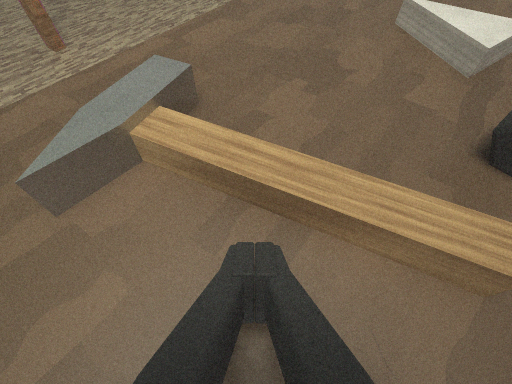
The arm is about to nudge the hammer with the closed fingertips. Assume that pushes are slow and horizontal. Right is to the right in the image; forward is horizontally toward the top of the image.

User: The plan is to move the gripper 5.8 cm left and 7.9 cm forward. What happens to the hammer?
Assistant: It slides, and turns counterclockwise by about 20° (seen from above).
